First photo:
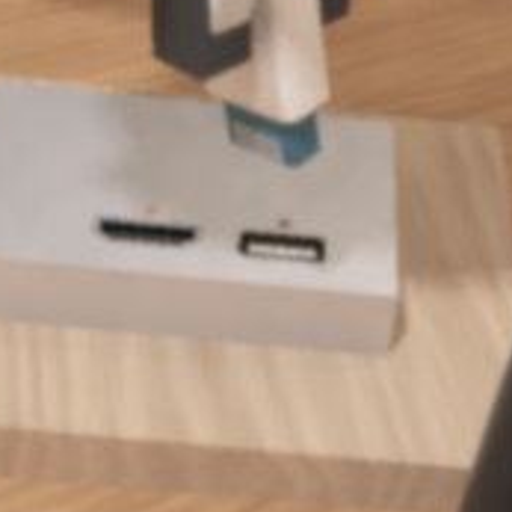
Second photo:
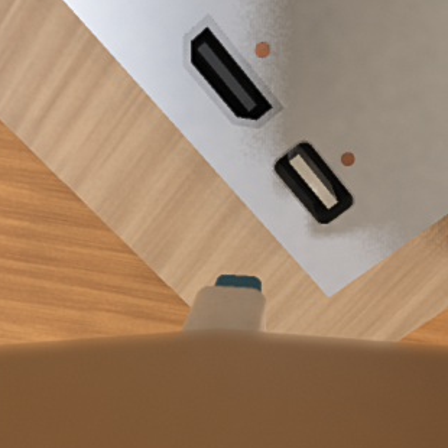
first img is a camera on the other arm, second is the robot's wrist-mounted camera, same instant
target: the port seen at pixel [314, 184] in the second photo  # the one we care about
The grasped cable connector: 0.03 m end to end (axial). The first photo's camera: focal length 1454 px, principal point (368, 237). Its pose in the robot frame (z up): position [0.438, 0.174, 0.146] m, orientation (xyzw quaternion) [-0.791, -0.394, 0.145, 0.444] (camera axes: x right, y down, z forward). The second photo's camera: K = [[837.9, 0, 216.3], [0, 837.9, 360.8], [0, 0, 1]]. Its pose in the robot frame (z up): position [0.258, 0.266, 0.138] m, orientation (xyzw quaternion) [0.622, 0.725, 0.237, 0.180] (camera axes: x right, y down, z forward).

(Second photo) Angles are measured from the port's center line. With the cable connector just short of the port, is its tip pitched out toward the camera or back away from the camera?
Back away from the camera

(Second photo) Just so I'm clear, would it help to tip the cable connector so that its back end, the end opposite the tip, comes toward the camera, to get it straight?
No

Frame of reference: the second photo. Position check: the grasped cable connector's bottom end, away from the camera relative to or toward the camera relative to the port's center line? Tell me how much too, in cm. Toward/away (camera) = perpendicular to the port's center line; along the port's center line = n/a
away, 0.42 cm

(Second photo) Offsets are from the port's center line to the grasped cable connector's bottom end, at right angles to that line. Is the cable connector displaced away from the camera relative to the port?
Yes

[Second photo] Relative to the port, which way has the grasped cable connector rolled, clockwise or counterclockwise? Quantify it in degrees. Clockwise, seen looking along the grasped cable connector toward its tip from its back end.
clockwise, 40°

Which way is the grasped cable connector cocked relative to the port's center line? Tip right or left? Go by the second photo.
right

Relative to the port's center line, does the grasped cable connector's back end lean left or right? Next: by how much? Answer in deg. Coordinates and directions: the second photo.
left, 8°

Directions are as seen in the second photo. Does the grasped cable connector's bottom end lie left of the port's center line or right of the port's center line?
left
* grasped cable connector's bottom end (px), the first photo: (275, 145)
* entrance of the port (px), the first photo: (282, 246)
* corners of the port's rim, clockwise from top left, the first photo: (240, 230), (326, 238), (325, 263), (237, 254)
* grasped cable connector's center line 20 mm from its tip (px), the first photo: (255, 11)
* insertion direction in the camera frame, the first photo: [-0.12, 0.82, 0.56]
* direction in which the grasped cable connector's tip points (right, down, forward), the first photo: [0.08, 0.79, 0.61]
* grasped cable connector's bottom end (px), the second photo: (238, 319)
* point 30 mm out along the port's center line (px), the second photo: (347, 282)
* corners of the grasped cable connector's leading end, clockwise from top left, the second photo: (216, 273), (262, 275), (259, 364), (215, 360)
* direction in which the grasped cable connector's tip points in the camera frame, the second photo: [0.14, -0.46, 0.88]
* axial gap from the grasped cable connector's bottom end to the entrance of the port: 2.61 cm
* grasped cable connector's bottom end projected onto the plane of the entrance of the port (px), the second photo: (228, 230)
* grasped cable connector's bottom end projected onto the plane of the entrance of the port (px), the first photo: (259, 302)
